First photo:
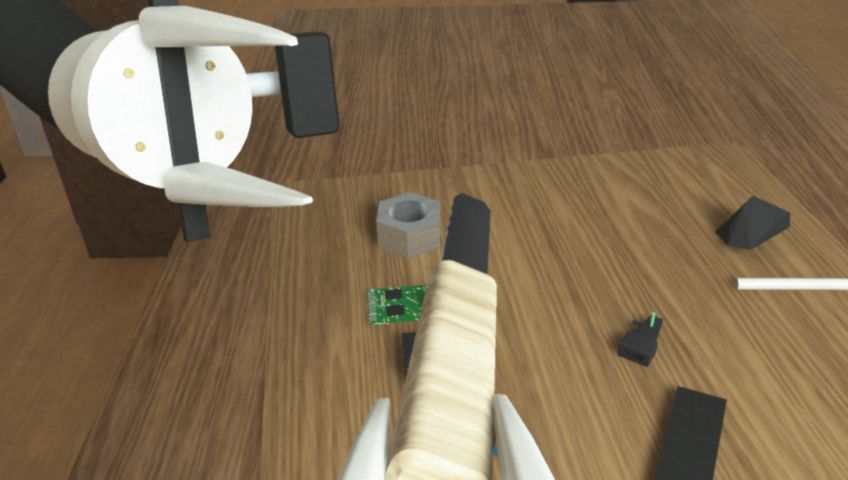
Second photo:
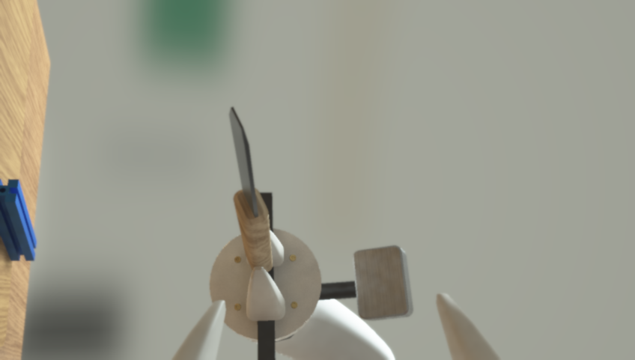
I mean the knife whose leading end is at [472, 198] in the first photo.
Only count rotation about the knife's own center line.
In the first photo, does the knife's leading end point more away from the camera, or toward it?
Away

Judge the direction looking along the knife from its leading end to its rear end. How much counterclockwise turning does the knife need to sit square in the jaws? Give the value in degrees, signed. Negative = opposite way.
-23

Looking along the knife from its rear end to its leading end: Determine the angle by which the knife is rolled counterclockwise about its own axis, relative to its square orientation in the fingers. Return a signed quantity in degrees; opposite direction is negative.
-23

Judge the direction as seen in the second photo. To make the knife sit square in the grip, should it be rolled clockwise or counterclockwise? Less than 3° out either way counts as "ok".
Clockwise
